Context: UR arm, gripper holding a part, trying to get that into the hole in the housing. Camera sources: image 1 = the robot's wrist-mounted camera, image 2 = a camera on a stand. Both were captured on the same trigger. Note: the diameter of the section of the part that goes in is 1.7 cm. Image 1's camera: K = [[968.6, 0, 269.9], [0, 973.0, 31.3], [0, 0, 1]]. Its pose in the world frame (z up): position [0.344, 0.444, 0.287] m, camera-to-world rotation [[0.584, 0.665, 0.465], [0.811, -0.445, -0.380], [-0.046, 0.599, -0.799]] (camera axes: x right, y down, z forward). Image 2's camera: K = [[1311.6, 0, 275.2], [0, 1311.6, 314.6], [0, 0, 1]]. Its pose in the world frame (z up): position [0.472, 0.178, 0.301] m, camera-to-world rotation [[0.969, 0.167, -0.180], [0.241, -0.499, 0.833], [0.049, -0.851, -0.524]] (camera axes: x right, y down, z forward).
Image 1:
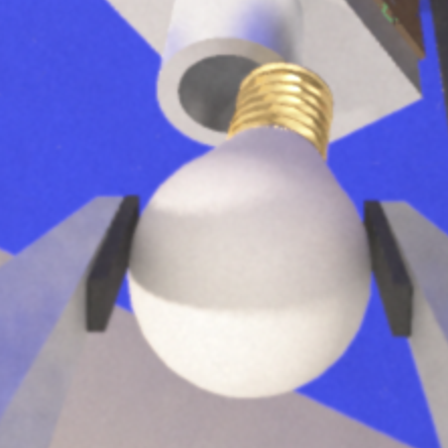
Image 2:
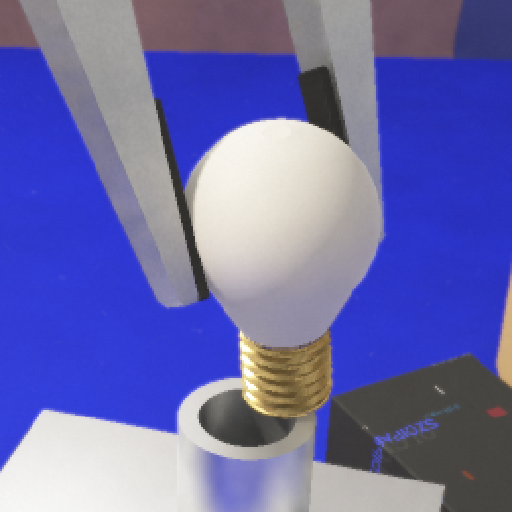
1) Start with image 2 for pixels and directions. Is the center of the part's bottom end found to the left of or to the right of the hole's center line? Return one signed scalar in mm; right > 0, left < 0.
7
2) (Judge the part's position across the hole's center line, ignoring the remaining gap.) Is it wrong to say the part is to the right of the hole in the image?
No
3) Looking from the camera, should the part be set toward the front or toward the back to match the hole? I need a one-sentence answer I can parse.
It should be set toward the front.
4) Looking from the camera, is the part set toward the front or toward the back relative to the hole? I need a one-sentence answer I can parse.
It is set toward the back.
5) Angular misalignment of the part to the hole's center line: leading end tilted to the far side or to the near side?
Far side
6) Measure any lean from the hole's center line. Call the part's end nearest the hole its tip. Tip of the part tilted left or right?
Right
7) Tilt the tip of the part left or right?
Left
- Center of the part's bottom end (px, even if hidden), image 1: (287, 98)
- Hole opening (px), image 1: (229, 95)
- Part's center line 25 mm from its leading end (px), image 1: (264, 203)
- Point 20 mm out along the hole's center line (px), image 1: (219, 177)
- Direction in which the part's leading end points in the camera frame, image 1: [0.15, -0.59, 0.79]
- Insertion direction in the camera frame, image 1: [0.05, -0.60, 0.80]
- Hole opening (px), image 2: (247, 416)
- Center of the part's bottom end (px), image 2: (287, 392)
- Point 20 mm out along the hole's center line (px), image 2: (251, 325)
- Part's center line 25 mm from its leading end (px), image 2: (282, 282)
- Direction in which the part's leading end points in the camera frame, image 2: [0.04, 0.81, 0.58]
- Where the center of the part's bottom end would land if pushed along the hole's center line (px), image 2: (287, 396)
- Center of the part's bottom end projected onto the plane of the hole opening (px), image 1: (287, 94)
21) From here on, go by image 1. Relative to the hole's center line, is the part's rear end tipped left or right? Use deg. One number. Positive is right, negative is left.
-6.2
